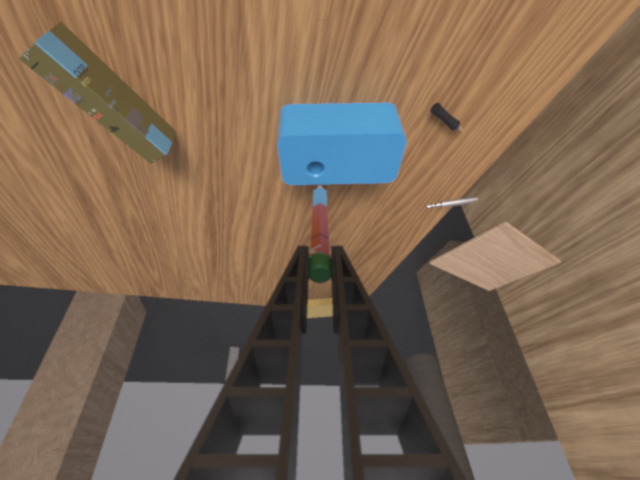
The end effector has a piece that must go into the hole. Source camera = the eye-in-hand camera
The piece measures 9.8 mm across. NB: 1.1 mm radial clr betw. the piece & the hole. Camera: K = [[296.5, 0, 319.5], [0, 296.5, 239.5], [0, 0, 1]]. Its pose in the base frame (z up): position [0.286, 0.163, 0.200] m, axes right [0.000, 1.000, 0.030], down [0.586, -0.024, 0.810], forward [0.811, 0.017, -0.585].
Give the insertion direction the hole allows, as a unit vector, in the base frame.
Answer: [0.00, 0.00, -1.00]
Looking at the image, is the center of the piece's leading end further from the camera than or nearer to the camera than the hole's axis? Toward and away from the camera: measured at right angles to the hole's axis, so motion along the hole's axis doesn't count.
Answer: further
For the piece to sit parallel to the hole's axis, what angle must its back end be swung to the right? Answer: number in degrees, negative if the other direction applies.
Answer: 1
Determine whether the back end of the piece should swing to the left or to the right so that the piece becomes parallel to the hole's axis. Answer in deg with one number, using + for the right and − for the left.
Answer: 1
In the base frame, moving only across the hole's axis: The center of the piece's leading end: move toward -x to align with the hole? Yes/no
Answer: yes
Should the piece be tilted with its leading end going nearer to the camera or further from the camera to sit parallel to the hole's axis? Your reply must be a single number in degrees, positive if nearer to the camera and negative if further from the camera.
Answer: 24
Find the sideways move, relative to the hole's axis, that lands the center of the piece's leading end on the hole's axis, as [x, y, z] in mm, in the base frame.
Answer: [-6.2, -2.8, 0.0]
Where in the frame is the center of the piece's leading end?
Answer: (319, 185)
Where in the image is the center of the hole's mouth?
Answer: (315, 169)
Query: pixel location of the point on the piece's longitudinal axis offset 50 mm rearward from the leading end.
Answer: (319, 216)
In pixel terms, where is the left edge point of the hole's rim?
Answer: (307, 169)
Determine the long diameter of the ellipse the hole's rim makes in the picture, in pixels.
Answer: 17 px
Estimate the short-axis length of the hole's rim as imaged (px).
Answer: 13 px
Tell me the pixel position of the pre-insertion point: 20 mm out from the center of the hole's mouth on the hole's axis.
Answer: (316, 189)
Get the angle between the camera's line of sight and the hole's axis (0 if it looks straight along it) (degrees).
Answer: 41°
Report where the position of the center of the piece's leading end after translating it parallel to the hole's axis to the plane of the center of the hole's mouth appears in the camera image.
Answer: (319, 175)
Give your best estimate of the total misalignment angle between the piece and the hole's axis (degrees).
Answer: 24°
